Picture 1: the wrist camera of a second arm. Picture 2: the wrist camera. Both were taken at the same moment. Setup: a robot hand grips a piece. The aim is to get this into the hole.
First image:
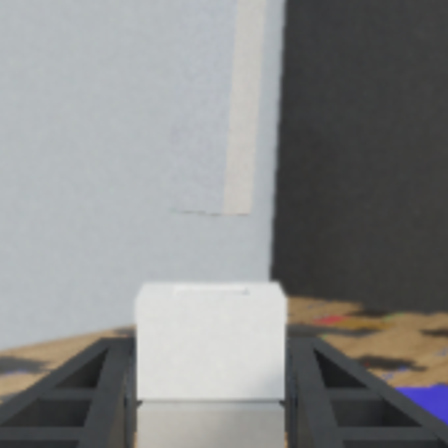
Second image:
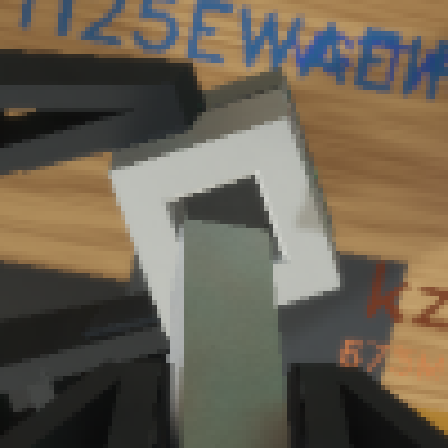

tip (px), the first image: (209,213)
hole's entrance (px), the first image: (210,290)
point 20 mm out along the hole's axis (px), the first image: (210,141)
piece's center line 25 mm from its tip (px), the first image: (221,23)
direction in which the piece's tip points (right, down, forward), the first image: [-0.07, 0.99, 0.11]
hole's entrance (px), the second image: (226,230)
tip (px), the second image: (219,262)
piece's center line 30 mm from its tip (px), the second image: (224,400)
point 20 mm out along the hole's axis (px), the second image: (225,296)
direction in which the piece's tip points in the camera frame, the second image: [-0.06, -0.39, 0.92]
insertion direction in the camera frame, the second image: [-0.04, -0.33, 0.94]
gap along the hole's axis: 10 mm
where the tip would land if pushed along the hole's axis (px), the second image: (220,229)
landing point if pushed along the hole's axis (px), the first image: (209,290)
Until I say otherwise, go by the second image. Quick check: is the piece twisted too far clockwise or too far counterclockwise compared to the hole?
clockwise
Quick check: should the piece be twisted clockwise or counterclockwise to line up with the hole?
counterclockwise
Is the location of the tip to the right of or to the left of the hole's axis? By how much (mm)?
left, 1 mm
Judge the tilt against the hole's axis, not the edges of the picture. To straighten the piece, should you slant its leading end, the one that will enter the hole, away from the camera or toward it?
away
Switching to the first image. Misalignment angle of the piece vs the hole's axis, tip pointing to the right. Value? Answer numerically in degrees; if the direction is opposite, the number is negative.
-3.9
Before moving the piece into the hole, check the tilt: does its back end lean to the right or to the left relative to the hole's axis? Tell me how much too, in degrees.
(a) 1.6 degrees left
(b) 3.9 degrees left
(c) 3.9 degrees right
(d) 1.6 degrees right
c
